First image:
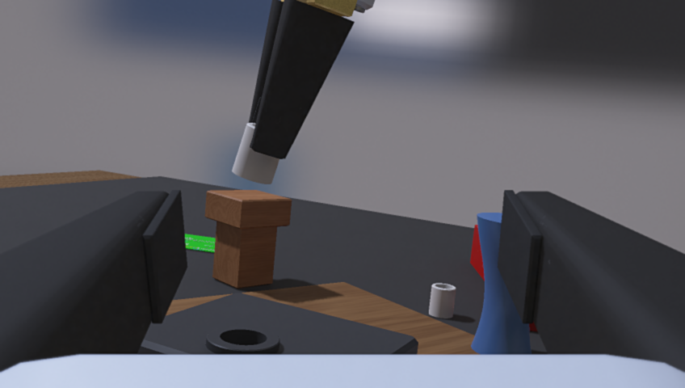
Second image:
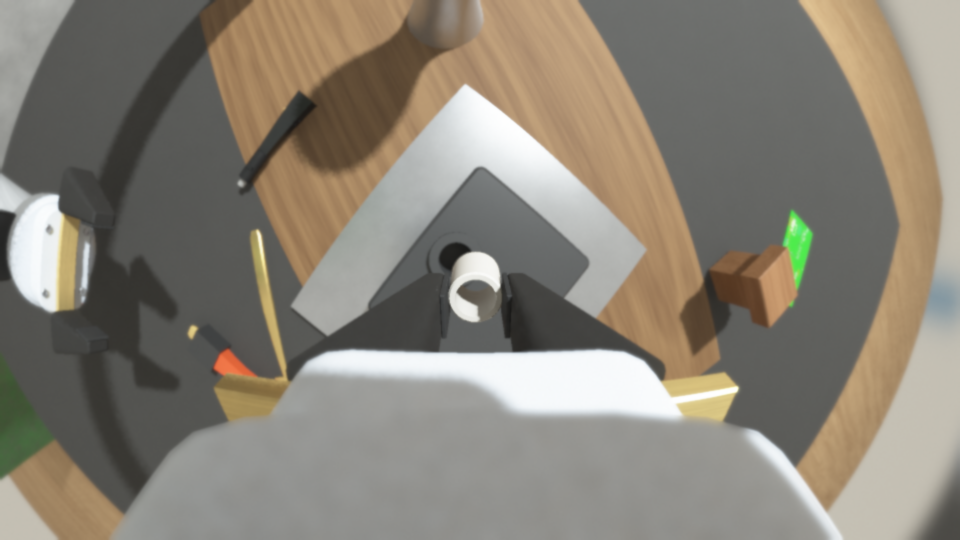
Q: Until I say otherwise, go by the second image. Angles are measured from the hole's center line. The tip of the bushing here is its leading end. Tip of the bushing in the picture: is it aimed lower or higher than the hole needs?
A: higher
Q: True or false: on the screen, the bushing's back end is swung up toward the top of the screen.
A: False
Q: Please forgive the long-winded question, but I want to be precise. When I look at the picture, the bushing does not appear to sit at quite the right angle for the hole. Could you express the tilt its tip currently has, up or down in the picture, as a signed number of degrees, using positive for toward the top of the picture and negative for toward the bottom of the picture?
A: +13°
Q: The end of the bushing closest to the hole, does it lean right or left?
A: It leans right.
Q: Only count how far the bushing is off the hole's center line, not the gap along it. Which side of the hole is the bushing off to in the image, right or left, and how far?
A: Right, 2.9 mm
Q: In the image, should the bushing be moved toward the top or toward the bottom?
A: Bottom
